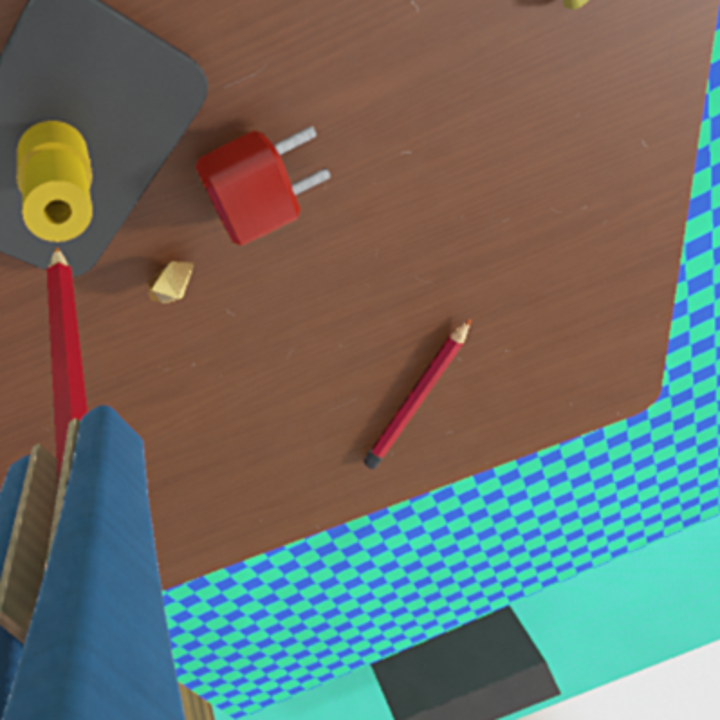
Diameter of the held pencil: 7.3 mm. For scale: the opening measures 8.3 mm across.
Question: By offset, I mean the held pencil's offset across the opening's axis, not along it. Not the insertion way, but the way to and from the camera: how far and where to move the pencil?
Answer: 3.4 mm closer to the camera
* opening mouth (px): (57, 212)
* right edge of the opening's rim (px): (72, 210)
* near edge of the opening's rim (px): (56, 199)
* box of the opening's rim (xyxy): [43, 199, 72, 224]
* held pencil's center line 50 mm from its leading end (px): (67, 378)
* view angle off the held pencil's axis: 32°
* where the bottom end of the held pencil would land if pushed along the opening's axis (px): (54, 222)
